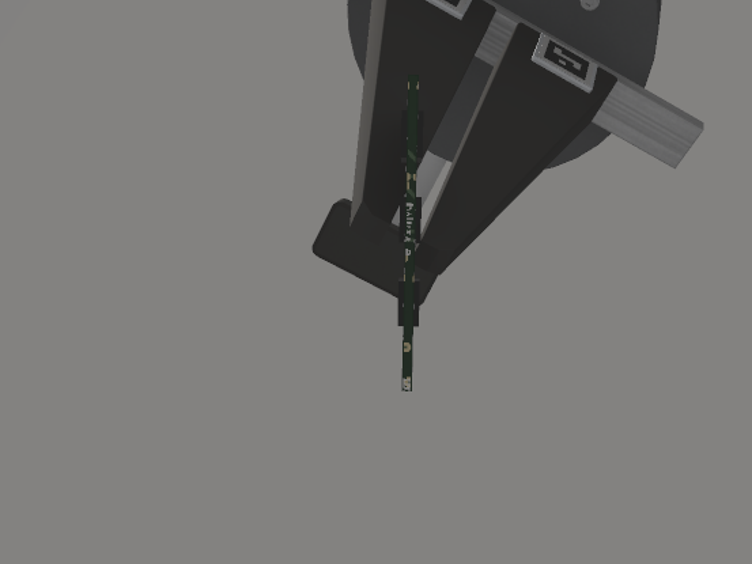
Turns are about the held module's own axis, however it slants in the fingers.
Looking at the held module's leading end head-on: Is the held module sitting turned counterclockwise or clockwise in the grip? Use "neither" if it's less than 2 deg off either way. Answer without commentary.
Counterclockwise

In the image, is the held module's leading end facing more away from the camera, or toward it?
Toward
